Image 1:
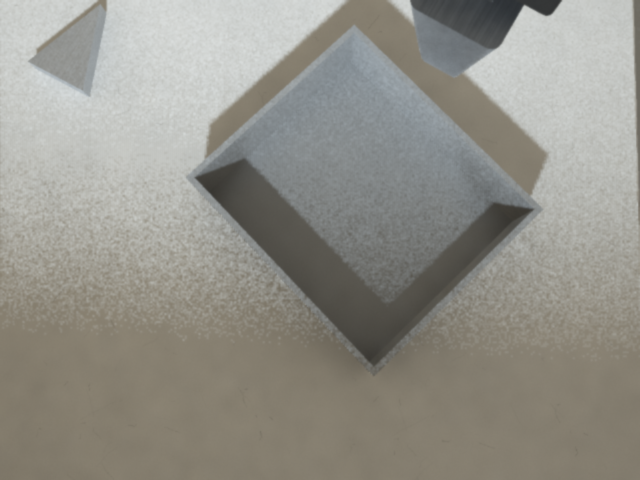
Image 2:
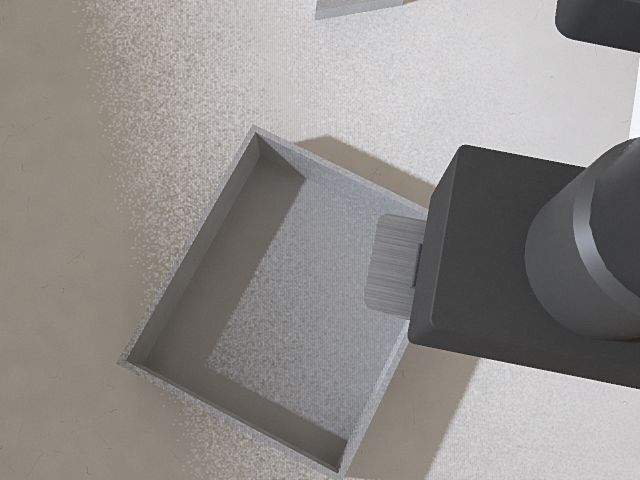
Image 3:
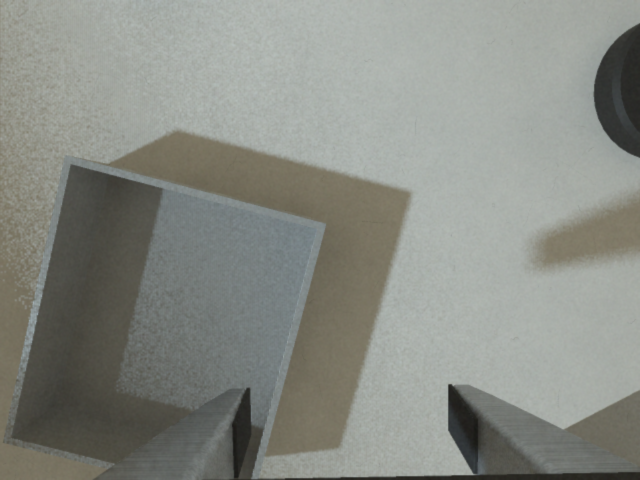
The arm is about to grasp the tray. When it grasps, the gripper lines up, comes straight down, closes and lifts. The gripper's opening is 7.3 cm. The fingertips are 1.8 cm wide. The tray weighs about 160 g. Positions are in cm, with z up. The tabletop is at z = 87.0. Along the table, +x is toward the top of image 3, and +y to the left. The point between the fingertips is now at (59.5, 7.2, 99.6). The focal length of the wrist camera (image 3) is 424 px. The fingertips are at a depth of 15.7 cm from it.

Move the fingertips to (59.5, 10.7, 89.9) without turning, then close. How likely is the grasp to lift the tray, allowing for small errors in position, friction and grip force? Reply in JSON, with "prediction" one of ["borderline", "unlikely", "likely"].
{"prediction": "likely"}

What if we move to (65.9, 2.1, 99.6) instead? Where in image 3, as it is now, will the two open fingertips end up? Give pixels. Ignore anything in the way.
(390, 239) and (593, 235)

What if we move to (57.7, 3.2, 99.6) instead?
(358, 459) and (553, 455)
